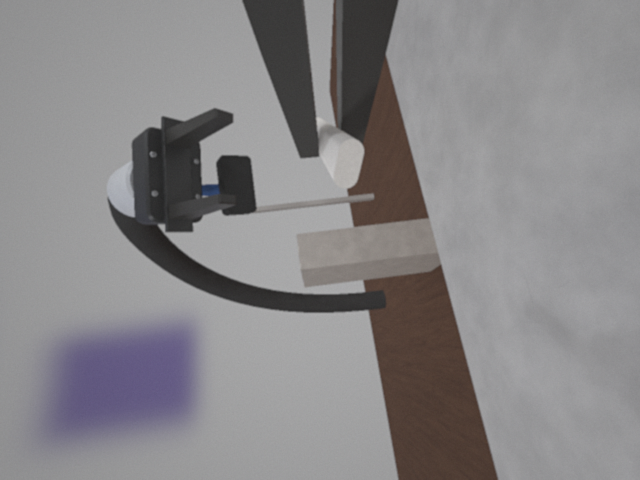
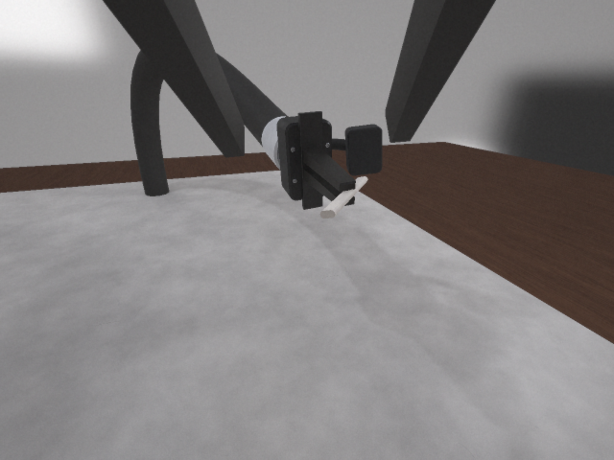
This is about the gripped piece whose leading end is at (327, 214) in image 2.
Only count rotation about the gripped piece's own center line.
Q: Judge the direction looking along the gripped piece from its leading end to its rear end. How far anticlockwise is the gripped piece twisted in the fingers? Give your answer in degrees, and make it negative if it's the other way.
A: 16.0

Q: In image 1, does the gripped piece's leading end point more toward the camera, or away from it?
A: away
